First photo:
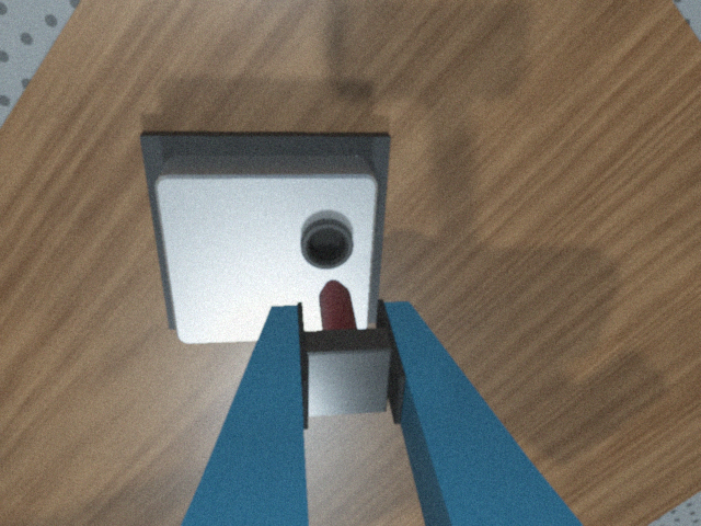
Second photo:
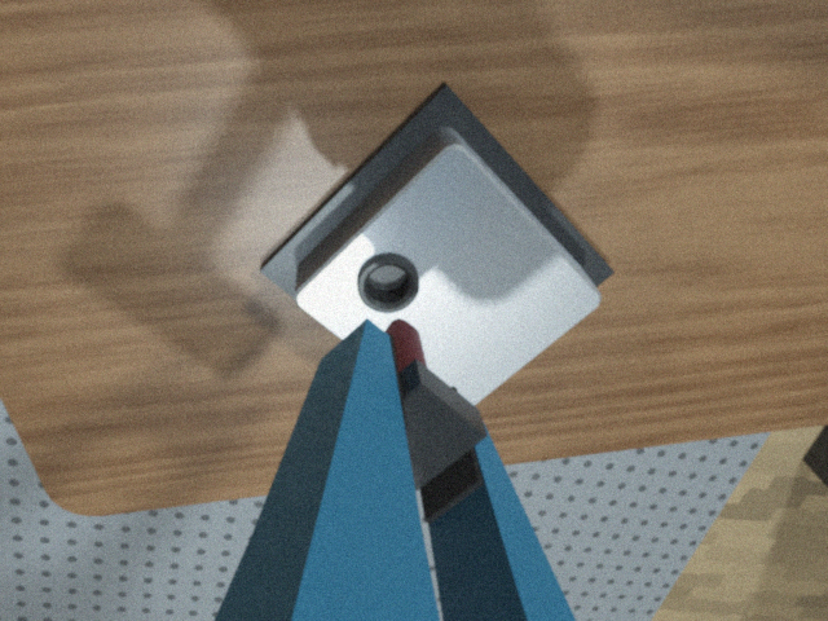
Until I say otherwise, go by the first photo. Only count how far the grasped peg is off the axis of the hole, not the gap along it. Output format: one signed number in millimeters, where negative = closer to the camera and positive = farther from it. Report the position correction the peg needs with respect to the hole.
-1.0
